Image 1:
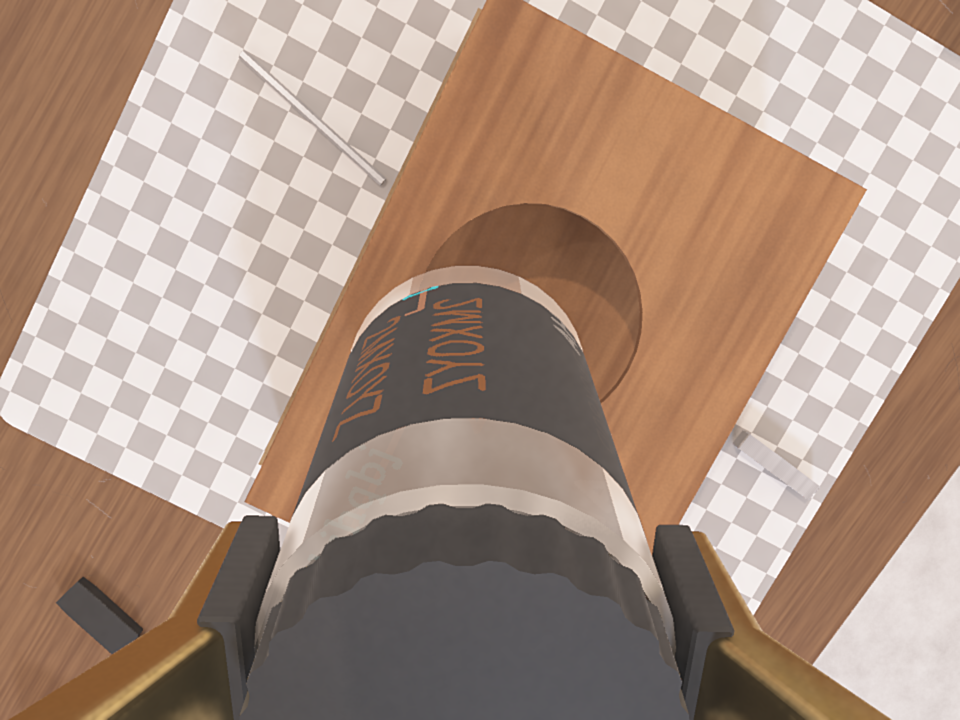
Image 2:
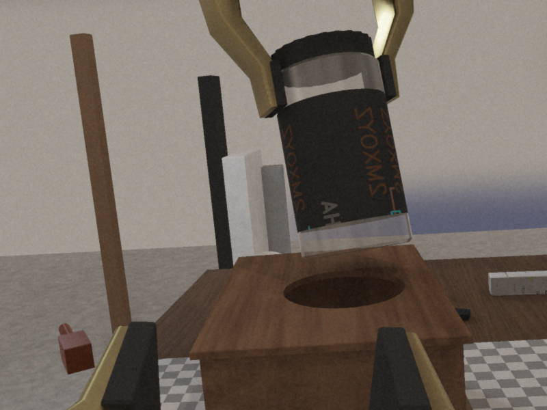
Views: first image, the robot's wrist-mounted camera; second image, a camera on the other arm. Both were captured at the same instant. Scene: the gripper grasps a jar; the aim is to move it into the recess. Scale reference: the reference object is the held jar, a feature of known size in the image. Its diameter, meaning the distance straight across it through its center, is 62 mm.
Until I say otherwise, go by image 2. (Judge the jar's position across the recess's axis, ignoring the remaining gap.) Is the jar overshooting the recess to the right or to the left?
right
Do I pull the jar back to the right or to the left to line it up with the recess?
left
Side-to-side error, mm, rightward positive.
9.0 mm
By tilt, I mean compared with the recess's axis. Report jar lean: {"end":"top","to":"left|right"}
{"end":"top","to":"left"}
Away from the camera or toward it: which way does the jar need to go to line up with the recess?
toward
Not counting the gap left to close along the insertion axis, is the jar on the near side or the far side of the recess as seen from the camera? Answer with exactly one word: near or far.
far
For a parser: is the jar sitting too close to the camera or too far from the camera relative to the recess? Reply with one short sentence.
It is too far from the camera.
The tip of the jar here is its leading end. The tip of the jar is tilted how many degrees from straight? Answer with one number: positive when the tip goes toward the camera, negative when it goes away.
+14°
